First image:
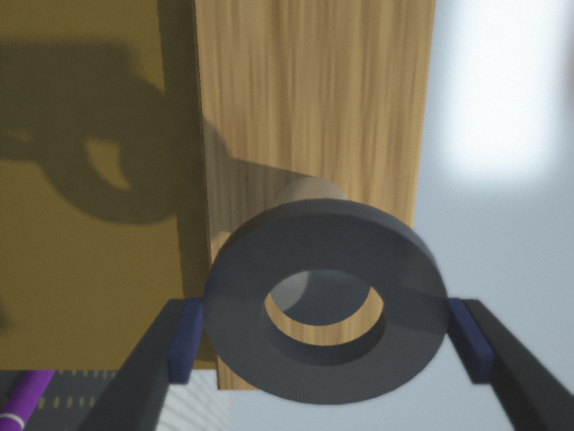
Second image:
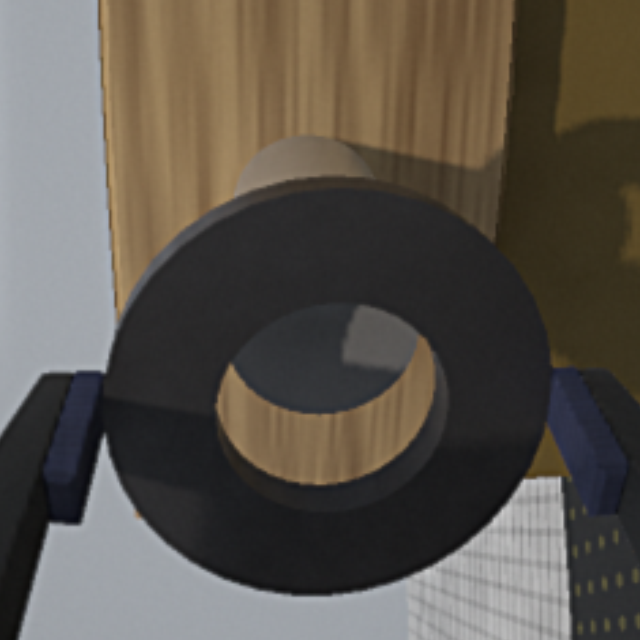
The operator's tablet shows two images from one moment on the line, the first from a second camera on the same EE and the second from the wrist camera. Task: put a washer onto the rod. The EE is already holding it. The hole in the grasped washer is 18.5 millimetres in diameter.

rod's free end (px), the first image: [319, 282]
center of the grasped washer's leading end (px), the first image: [323, 301]
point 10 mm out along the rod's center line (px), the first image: [323, 315]
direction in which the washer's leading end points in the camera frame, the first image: [0.07, -0.49, 0.87]
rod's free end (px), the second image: [322, 333]
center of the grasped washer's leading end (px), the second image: [326, 389]
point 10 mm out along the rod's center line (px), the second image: [329, 393]
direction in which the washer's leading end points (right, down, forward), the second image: [-0.07, -0.25, 0.97]
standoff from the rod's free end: 7.7 mm
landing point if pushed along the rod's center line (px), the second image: [321, 343]
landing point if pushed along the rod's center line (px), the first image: [320, 277]

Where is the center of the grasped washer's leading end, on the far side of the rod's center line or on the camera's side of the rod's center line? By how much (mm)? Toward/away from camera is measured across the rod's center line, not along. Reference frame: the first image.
camera's side, 1.1 mm

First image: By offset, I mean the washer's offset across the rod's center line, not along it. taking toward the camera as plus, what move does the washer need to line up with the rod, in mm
-1.1 mm

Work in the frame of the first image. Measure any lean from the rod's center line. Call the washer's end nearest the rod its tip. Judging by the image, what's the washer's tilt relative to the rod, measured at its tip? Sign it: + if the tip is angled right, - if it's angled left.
5°

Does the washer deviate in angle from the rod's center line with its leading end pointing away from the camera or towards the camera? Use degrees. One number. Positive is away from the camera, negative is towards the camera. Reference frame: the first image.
-7

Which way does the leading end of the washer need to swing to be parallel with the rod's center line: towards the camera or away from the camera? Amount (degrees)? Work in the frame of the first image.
away, 7 degrees

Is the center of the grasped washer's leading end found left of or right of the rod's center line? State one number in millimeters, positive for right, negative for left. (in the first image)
0.2

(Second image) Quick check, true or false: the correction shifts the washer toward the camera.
True

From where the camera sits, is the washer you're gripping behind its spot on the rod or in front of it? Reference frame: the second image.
Behind

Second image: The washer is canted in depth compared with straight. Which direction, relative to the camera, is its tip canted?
Away from the camera

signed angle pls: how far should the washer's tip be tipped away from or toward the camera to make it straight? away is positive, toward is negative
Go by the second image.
-7°
